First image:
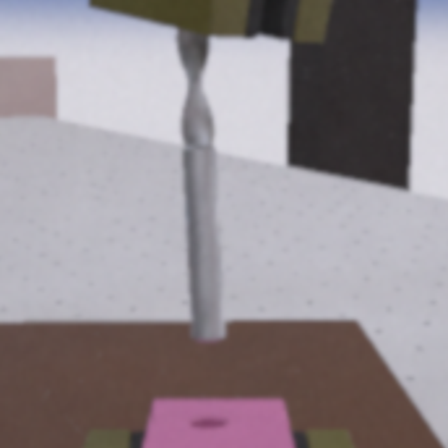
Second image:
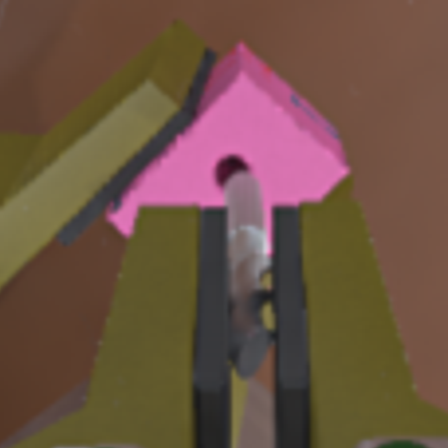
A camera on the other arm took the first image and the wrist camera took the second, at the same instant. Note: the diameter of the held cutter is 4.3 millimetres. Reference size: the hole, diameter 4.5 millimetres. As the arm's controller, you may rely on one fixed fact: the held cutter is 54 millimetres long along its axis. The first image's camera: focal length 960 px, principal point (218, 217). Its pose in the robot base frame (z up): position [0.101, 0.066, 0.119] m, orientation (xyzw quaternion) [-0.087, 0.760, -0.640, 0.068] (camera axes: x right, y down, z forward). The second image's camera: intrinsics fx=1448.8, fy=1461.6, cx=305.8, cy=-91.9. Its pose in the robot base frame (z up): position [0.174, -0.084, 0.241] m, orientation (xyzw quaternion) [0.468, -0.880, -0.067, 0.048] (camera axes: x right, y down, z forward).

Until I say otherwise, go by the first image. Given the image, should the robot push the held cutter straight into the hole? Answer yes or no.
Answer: No. Tilt the held cutter's tail end 3° right and 3° to the near side, pivoting on its leading end. Shift the held cutter 1.6 mm to the near side. Then guide it straight in.
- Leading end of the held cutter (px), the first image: (208, 339)
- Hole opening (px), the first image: (207, 421)
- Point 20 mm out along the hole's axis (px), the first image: (207, 263)
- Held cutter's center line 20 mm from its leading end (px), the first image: (200, 181)
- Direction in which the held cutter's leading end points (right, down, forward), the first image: [0.05, 1.00, 0.06]
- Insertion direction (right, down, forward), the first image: [0.00, 0.99, 0.10]
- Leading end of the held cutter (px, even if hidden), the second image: (243, 190)
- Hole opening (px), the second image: (232, 174)
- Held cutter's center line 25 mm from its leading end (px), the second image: (246, 250)
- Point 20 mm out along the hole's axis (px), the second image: (234, 228)
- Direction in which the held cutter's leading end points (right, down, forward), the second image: [-0.06, -0.04, 1.00]
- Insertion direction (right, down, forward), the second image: [-0.06, -0.11, 0.99]
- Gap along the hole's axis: 10.1 mm
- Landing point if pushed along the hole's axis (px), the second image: (241, 165)
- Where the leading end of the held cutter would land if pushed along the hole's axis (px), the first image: (208, 417)

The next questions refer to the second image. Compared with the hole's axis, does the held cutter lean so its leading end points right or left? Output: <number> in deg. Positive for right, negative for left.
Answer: 0
